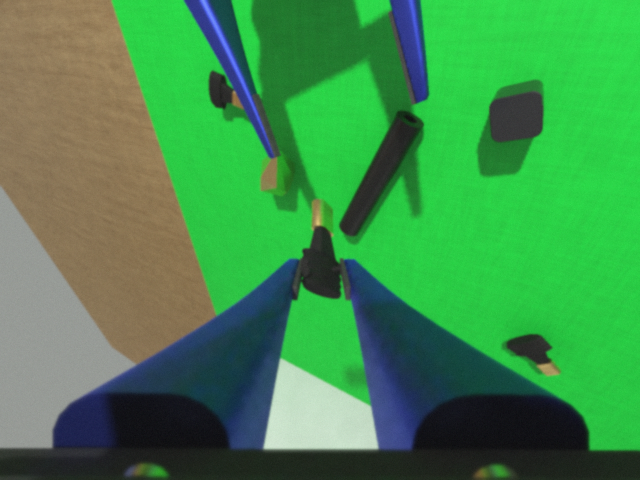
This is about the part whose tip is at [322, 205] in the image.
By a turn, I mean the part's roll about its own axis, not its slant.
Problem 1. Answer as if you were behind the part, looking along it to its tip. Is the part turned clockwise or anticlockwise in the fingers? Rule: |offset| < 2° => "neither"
Anticlockwise
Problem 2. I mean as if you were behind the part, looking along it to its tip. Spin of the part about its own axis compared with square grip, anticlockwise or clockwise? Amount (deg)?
26° anticlockwise
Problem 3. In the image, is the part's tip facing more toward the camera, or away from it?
Away
